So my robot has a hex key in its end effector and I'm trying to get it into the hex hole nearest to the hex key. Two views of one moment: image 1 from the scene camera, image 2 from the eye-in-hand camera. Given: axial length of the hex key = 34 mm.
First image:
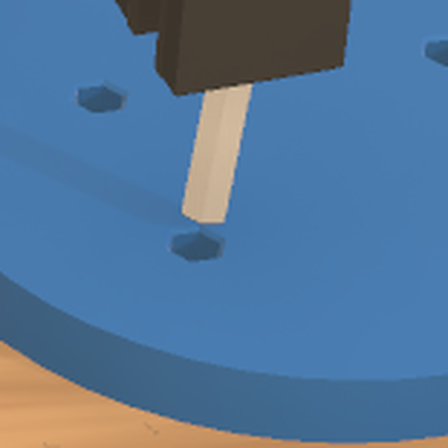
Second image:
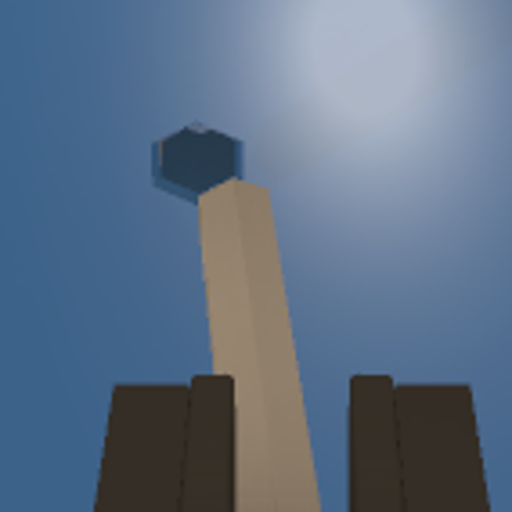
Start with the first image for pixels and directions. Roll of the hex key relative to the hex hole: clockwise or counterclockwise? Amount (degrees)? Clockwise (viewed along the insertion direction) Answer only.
0°
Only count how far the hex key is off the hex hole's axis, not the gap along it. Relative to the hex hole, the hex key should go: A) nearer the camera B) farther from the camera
A
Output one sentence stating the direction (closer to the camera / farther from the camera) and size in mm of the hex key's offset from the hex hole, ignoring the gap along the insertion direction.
The hex key is 3 mm farther from the camera.
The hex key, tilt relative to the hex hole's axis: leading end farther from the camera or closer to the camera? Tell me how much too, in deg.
9° closer
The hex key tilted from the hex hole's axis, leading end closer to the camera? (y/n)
Yes
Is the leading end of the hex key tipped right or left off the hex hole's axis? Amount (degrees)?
3° left
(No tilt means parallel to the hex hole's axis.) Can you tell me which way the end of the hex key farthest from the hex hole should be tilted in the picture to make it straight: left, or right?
Left
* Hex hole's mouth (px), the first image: [195, 243]
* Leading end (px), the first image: [203, 214]
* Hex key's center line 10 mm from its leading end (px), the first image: [218, 136]
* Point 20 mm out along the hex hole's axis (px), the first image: [214, 97]
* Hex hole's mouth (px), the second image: [197, 163]
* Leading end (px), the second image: [232, 202]
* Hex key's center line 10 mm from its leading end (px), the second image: [249, 331]
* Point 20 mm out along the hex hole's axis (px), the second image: [188, 414]
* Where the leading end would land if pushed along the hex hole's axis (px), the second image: [232, 182]
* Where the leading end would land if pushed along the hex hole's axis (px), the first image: [201, 228]
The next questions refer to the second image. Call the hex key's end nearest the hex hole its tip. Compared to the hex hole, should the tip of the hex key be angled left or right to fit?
Right.
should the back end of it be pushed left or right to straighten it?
left
